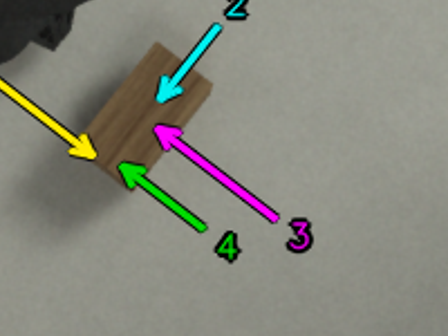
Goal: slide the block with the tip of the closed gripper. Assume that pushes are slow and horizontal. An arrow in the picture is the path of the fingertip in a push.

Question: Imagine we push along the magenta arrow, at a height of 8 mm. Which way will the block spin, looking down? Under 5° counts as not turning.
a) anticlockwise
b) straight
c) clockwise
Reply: b
